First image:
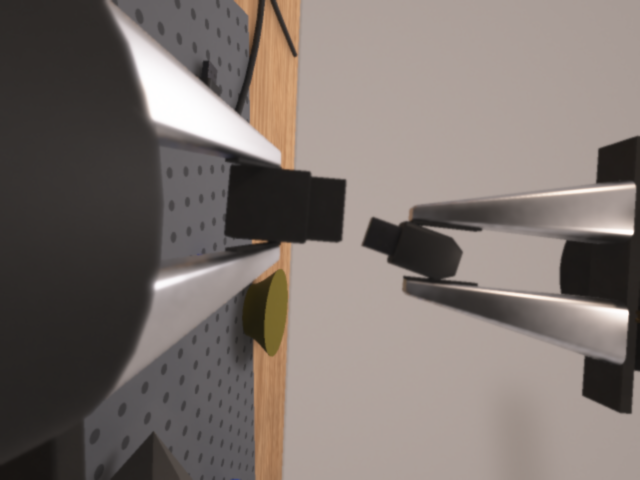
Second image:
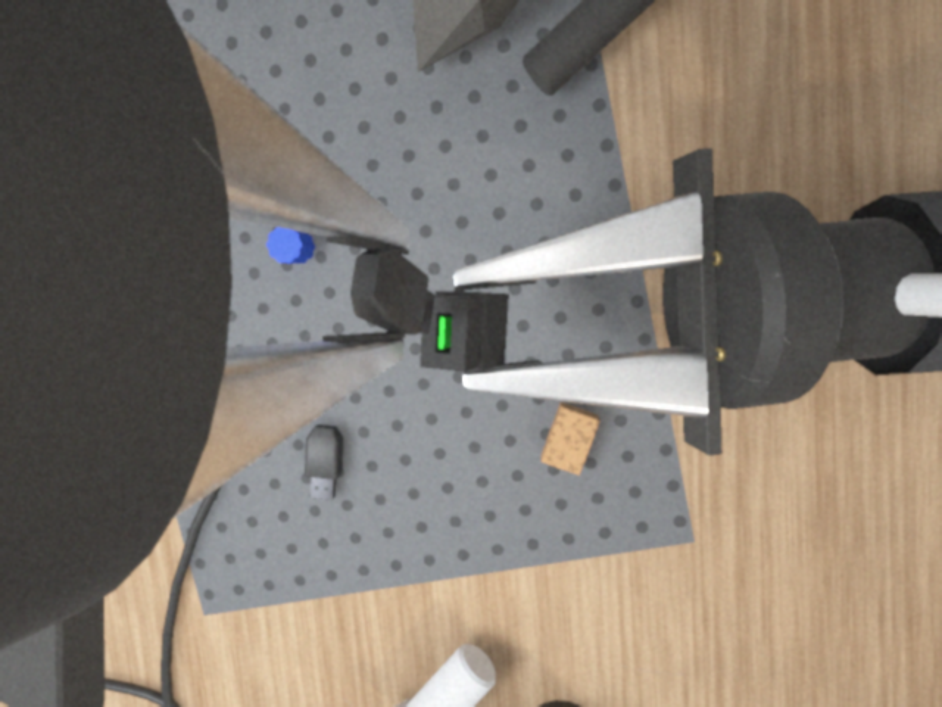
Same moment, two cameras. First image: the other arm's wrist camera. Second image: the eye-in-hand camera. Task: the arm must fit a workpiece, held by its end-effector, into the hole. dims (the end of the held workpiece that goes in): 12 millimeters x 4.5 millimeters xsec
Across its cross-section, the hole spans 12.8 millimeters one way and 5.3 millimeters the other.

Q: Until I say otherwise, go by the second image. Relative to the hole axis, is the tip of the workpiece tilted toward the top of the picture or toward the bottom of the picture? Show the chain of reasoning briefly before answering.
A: Tip at (425, 313)
30 mm back along its center line: (379, 285)
If it were straight, that would be at (376, 317)
The difference has a component of 32.0 px toward the top of the picture
At about 4.12 px/mm, that's 32.0 / 4.12 = 7.8 mm
Its rear end leans asin(7.8 / 30) = 15° that way, so its tip points toward the bottom of the picture
Answer: down
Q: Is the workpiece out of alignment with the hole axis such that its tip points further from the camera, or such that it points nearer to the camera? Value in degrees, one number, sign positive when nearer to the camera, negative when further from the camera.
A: -2
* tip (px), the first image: (366, 231)
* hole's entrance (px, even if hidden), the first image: (342, 212)
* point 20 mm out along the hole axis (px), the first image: (393, 216)
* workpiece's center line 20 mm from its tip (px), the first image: (414, 248)
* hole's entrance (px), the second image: (443, 333)
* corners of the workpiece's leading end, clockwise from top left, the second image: (421, 293), (435, 294), (429, 334), (415, 333)
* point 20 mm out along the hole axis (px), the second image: (417, 337)
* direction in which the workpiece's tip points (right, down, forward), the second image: [0.30, 0.17, 0.94]
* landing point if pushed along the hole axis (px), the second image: (438, 312)
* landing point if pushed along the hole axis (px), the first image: (340, 229)
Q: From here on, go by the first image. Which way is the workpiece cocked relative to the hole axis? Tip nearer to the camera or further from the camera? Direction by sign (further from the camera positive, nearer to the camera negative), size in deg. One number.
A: +1
